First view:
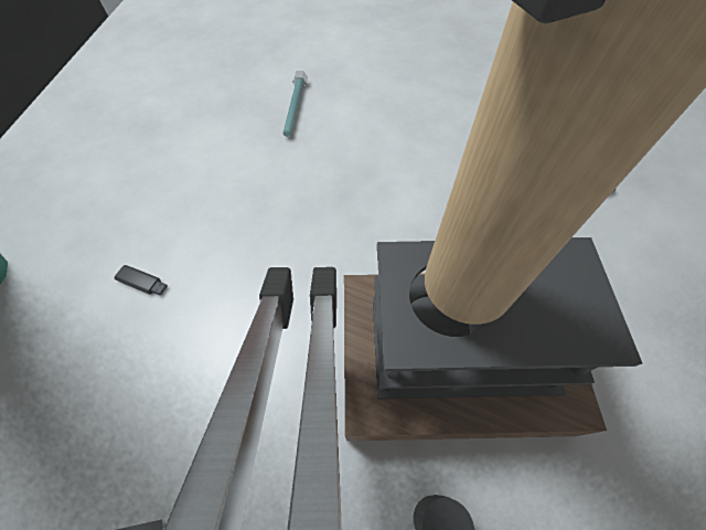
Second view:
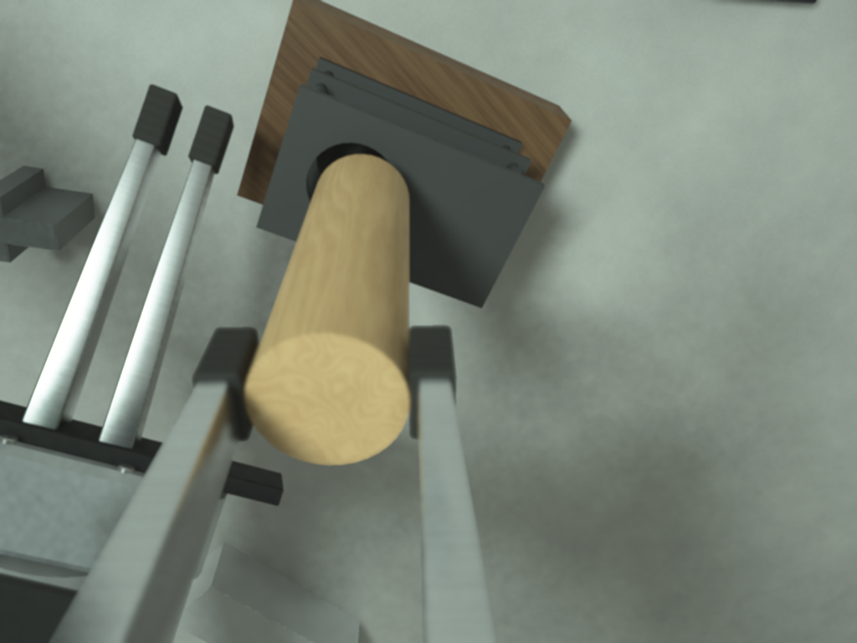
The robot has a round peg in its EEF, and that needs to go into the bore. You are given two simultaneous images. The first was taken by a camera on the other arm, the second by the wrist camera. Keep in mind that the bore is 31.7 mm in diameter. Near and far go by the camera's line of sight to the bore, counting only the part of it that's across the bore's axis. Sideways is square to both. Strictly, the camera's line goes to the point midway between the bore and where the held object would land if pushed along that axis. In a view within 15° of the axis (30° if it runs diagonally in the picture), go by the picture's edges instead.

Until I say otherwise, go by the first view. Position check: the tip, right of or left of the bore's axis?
Right
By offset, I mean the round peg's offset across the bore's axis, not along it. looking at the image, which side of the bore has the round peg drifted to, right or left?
right
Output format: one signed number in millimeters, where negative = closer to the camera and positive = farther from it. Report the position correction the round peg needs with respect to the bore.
-2.9
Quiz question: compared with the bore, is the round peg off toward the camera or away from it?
Away from it
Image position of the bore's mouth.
(450, 296)
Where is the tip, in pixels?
(468, 282)
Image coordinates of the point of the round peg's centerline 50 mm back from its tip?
(522, 188)
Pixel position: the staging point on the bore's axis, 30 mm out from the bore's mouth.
(471, 256)
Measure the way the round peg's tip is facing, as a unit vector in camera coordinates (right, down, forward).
[0.01, 0.50, 0.87]
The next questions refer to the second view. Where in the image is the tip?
(362, 200)
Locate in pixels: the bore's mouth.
(352, 187)
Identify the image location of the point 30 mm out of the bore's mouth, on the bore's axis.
(344, 220)
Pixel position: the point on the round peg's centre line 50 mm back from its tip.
(351, 264)
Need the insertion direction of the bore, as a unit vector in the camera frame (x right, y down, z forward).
[-0.02, -0.50, 0.86]
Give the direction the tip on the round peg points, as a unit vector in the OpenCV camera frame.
[-0.02, -0.50, 0.86]
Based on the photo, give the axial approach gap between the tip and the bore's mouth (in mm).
10.3 mm
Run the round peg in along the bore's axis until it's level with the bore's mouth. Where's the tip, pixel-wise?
(364, 190)
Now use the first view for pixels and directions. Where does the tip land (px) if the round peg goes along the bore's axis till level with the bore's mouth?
(461, 294)
